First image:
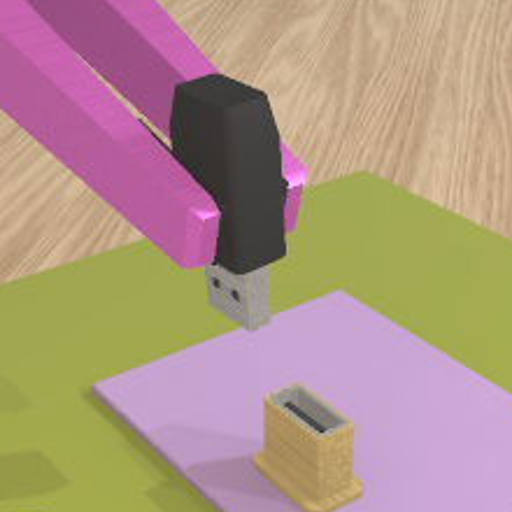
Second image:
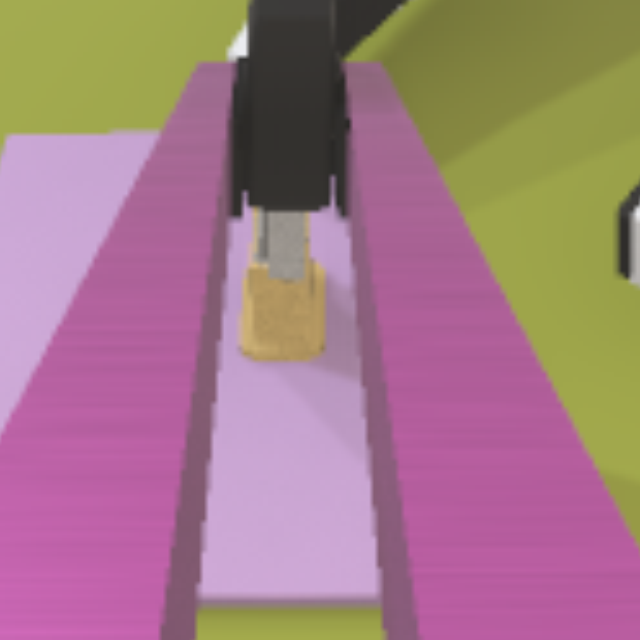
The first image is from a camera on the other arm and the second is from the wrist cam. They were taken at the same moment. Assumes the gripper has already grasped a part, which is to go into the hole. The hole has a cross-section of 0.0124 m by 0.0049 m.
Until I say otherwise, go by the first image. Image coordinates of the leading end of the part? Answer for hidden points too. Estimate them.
(239, 313)
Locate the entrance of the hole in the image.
(308, 410)
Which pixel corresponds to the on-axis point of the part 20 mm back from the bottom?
(229, 203)
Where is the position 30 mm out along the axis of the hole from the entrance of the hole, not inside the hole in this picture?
(311, 242)
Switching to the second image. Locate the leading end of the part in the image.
(285, 248)
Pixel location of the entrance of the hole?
(280, 231)
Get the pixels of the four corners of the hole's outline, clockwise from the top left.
(264, 203), (299, 202), (297, 260), (260, 261)
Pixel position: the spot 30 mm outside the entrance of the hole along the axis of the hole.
(272, 43)
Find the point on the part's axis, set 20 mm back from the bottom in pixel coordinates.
(289, 115)
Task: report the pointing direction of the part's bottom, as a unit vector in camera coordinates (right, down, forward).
[-0.02, 0.88, 0.48]
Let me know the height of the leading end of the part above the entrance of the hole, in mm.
10.7
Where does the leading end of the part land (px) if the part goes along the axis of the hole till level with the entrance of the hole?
(288, 315)
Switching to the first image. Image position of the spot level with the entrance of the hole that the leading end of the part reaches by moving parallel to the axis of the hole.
(241, 367)
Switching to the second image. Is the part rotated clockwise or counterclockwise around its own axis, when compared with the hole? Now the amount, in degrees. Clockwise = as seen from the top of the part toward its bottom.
1.3° counterclockwise
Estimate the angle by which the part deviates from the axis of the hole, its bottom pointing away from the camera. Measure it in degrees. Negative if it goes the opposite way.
0.7
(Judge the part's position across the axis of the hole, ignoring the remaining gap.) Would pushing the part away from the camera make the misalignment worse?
No
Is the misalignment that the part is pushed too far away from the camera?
No
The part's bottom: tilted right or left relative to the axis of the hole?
Left
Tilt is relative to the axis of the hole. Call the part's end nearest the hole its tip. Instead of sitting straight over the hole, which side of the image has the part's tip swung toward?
Left
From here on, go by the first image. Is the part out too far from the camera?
Yes
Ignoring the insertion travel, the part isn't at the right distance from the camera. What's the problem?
It's too far from the camera.
